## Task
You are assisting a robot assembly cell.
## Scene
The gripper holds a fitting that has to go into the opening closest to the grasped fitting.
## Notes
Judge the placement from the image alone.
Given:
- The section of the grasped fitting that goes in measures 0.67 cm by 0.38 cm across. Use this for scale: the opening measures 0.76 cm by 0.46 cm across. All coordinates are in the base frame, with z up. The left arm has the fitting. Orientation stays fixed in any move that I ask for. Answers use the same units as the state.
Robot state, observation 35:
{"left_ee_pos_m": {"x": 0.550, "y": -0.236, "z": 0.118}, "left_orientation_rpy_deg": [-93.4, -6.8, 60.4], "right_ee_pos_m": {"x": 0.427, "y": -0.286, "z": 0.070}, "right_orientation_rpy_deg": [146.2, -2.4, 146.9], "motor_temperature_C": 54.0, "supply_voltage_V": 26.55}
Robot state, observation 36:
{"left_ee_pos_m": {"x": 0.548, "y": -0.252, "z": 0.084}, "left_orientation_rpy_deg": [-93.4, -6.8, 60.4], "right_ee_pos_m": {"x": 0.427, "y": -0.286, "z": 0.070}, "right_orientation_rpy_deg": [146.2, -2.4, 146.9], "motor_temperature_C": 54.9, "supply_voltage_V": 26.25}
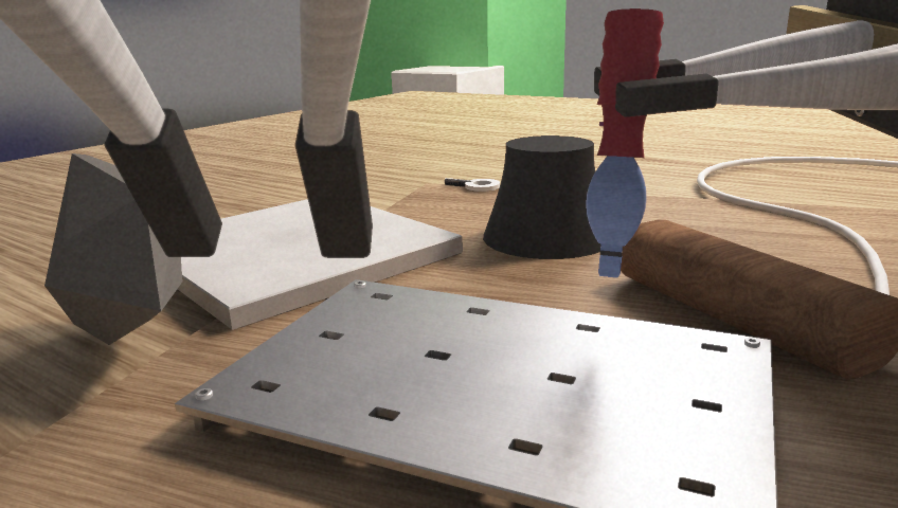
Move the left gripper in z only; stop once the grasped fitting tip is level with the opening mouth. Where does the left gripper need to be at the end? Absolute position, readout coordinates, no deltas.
{"x": 0.548, "y": -0.252, "z": 0.068}

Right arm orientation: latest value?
[146.2, -2.4, 146.9]

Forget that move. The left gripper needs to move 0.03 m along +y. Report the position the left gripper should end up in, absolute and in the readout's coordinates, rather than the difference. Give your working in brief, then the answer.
Now at {"x": 0.548, "y": -0.252, "z": 0.084}
Move by {"x": 0.000, "y": 0.030, "z": 0.000}
x: 0.548 + 0.000 = 0.548
y: -0.252 + 0.030 = -0.222
z: 0.084 + 0.000 = 0.084
Answer: {"x": 0.548, "y": -0.222, "z": 0.084}

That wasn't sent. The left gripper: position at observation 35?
{"x": 0.550, "y": -0.236, "z": 0.118}
